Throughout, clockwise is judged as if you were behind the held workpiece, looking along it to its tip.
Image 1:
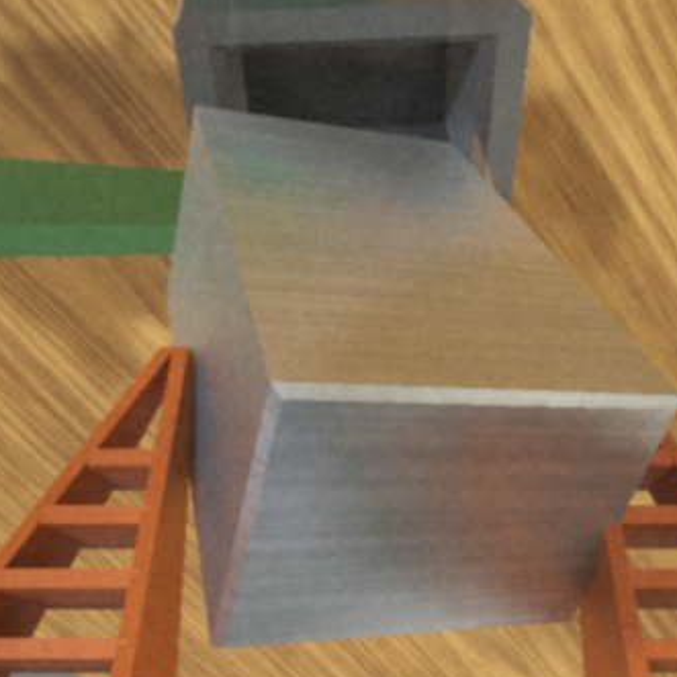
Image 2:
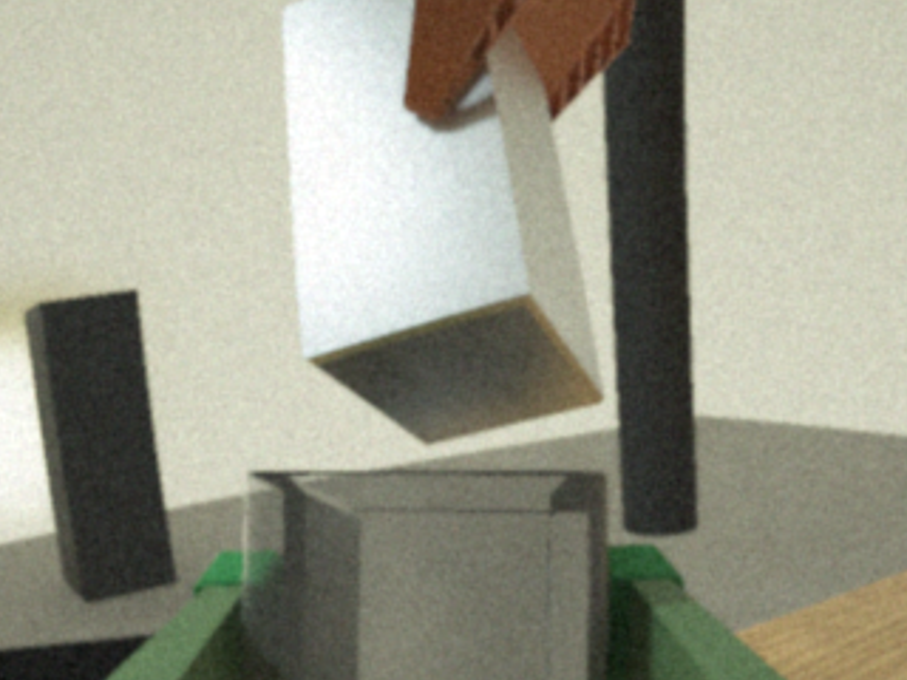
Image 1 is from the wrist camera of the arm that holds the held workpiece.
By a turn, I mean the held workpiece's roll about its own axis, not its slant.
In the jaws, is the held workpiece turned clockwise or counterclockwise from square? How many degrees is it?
14° clockwise
